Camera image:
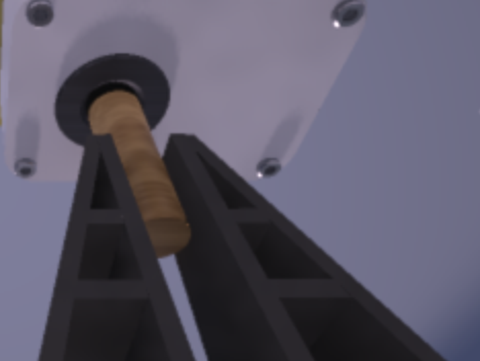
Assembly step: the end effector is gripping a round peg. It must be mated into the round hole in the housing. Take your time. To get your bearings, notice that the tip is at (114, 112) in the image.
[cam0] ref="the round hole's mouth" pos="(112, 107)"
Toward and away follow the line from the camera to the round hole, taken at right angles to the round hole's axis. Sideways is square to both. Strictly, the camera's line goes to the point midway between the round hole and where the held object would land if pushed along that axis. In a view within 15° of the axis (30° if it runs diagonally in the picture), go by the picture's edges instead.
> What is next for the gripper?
Shift the round peg 1 mm away from the camera. Then guide it straight in.
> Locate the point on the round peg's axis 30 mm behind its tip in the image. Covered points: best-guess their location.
(147, 208)
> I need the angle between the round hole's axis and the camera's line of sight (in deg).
38.0°
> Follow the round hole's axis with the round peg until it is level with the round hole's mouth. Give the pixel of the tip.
(111, 104)
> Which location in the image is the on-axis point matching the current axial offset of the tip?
(114, 114)
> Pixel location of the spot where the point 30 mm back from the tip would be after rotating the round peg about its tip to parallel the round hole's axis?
(146, 207)
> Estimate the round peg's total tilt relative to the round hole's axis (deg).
0.5°
